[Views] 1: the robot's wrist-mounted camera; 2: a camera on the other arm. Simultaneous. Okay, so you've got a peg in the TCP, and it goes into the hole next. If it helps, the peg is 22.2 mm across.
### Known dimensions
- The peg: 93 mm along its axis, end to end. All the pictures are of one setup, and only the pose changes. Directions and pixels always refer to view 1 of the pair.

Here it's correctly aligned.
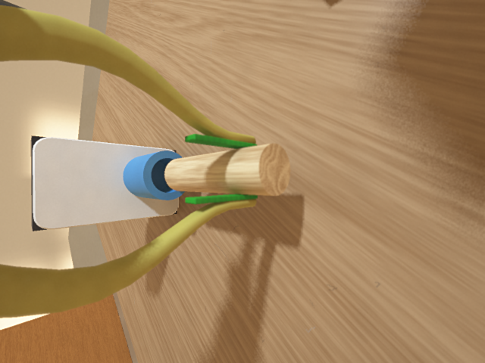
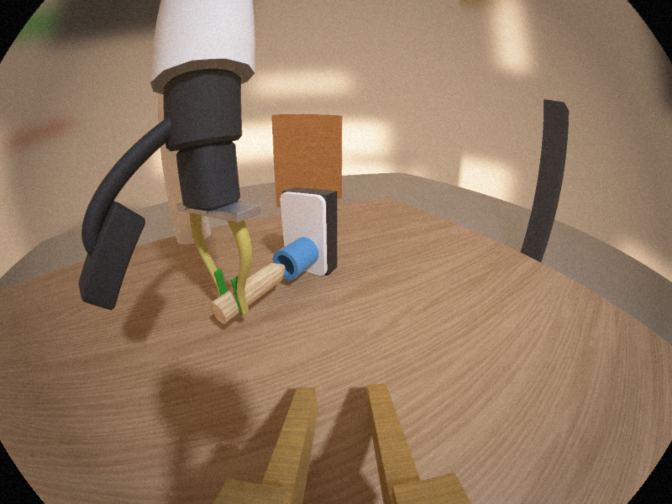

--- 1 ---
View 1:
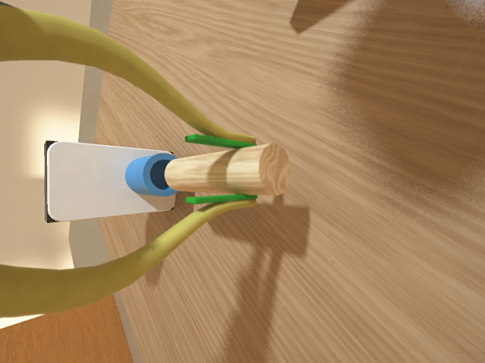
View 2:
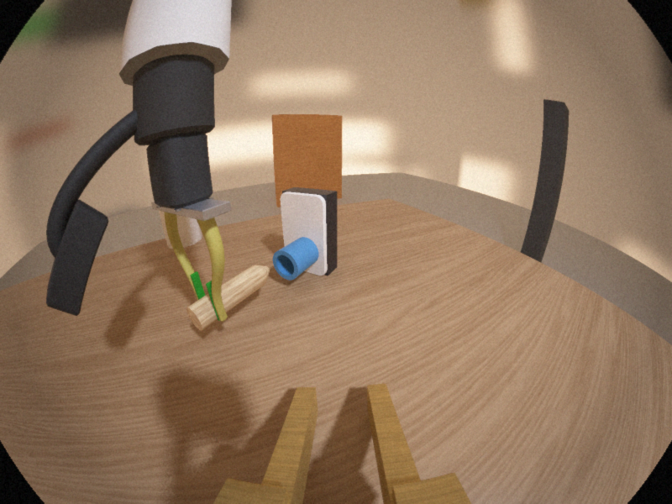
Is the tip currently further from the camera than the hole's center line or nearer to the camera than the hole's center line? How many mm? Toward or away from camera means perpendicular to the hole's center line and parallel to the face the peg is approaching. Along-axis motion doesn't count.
Nearer, 8.5 mm
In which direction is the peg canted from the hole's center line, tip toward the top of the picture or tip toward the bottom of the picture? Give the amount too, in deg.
0.0°
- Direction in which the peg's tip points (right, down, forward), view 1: [-0.71, 0.01, 0.71]
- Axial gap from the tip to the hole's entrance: 26.3 mm

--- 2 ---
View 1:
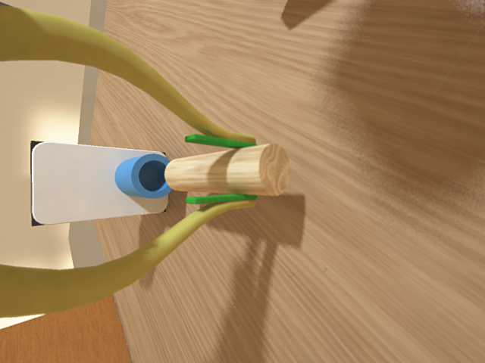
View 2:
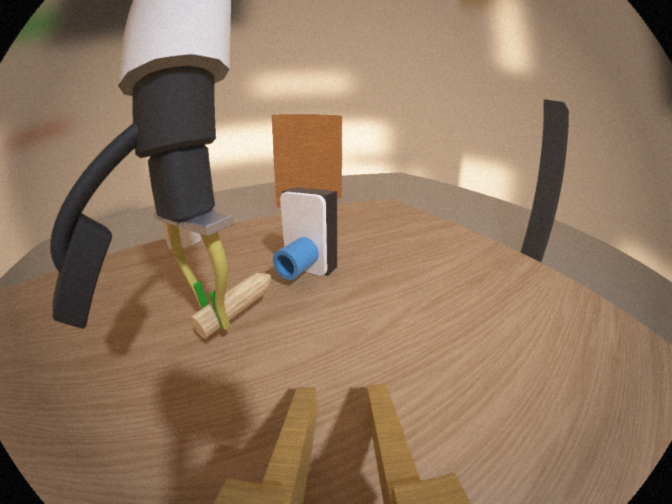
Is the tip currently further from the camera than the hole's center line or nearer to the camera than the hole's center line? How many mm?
0.0 mm
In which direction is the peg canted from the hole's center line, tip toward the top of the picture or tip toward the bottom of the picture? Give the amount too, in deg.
0.0°
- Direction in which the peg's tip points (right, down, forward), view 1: [-0.71, 0.01, 0.71]
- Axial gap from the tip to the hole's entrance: 26.7 mm

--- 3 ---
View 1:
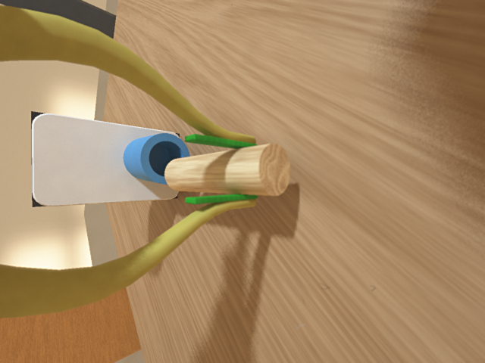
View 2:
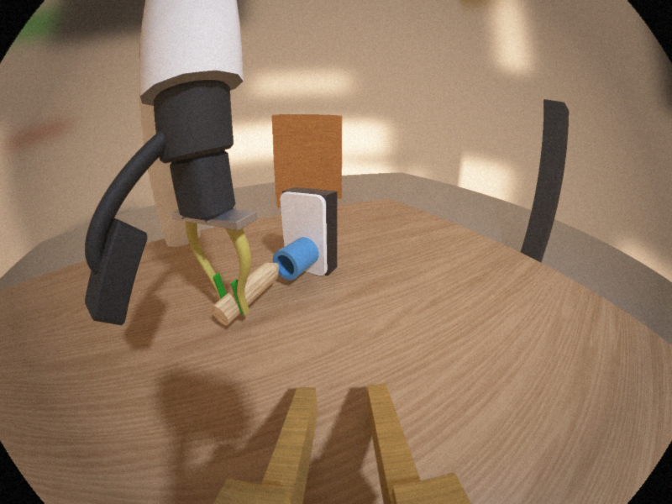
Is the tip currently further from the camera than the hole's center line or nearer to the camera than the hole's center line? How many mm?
Further, 2.9 mm
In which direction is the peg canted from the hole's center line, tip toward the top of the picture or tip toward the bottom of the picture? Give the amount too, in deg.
Down, 4.7°
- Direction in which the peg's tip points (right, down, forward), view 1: [-0.71, 0.01, 0.71]
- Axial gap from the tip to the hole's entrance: 0.8 mm
